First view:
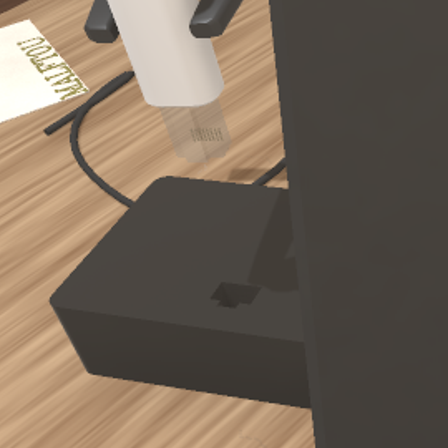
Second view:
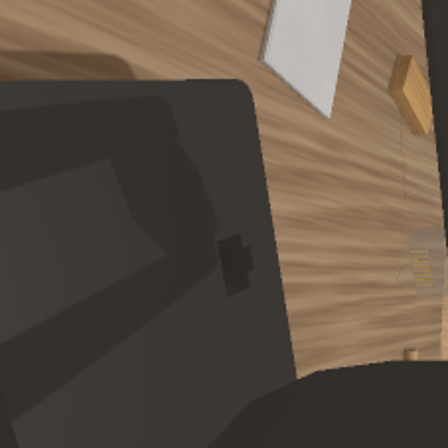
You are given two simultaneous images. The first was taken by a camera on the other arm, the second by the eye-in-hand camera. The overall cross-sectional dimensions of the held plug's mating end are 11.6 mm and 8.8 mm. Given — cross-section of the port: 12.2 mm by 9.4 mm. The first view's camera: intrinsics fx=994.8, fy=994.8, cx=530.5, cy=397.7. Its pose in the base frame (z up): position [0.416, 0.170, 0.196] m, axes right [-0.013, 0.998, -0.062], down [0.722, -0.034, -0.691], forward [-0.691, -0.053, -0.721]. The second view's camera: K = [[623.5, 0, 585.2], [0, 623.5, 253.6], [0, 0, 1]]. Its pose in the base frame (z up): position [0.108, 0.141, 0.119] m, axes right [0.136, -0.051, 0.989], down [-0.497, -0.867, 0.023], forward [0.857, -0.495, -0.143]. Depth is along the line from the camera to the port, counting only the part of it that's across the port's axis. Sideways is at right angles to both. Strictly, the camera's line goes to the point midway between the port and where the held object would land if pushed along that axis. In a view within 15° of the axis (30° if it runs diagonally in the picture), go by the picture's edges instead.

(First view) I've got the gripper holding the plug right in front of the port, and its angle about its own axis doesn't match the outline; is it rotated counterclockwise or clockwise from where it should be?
It's rotated 9.3° counterclockwise from where it should be.
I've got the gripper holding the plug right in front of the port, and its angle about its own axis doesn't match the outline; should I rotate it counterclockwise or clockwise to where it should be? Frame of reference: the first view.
Rotate it 9.3° clockwise.
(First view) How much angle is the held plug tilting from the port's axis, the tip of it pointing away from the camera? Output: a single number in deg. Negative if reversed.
0.0
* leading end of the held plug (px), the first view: (205, 150)
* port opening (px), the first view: (235, 293)
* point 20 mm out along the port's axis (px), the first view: (214, 233)
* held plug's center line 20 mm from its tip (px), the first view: (178, 73)
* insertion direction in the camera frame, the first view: [0.06, 0.69, 0.72]
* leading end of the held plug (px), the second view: (417, 260)
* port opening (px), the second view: (234, 264)
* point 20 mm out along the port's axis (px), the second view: (321, 267)
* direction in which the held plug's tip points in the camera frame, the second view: [-0.99, -0.02, 0.14]
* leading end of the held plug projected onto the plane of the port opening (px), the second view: (220, 255)
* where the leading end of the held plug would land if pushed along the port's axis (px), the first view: (251, 286)
